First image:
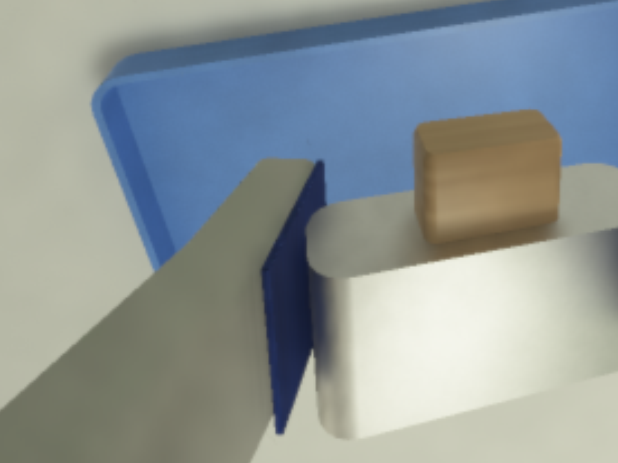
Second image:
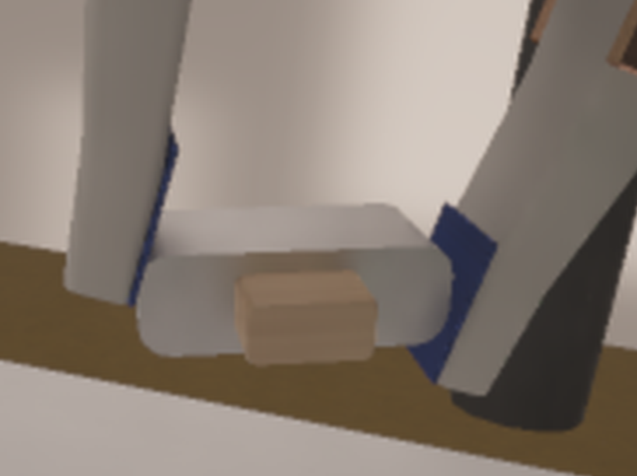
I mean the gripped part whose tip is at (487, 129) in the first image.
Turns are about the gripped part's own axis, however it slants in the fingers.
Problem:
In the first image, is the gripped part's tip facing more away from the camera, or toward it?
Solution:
Toward
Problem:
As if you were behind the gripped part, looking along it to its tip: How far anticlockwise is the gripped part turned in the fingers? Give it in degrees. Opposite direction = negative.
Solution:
-18
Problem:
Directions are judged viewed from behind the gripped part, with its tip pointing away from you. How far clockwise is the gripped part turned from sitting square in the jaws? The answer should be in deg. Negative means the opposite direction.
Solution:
18
